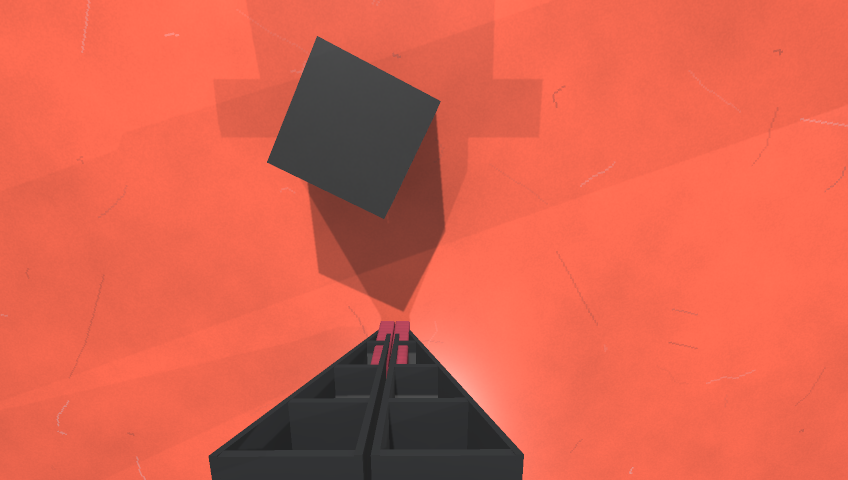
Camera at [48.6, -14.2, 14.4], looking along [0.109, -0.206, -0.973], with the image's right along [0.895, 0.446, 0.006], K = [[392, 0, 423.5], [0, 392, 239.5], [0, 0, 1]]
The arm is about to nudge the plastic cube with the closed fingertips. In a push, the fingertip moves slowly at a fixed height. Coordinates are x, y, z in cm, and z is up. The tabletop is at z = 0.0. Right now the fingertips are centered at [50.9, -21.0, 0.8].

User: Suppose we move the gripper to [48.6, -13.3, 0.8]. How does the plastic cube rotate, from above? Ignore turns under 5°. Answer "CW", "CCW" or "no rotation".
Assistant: CCW

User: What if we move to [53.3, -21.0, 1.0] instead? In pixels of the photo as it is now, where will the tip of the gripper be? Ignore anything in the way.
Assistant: [452, 365]
